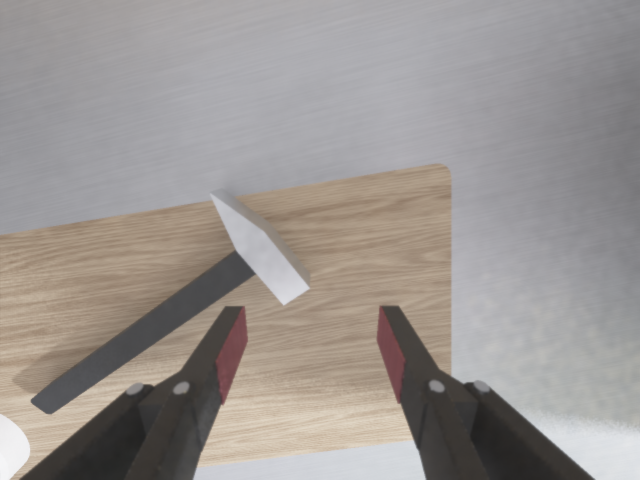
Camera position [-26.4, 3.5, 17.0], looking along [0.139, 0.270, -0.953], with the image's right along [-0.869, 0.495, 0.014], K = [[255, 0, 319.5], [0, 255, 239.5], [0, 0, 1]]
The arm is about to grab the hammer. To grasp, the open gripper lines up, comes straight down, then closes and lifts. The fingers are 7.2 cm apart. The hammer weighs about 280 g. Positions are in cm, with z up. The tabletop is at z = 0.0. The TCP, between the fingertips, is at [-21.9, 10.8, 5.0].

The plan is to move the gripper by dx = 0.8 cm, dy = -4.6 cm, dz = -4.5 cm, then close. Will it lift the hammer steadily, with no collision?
Yes

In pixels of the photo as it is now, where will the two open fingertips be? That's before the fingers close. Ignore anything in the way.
[214, 237] and [322, 237]

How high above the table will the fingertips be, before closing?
0.6 cm

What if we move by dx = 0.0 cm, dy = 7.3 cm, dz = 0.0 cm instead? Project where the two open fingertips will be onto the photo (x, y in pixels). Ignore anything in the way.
[313, 410] and [428, 409]
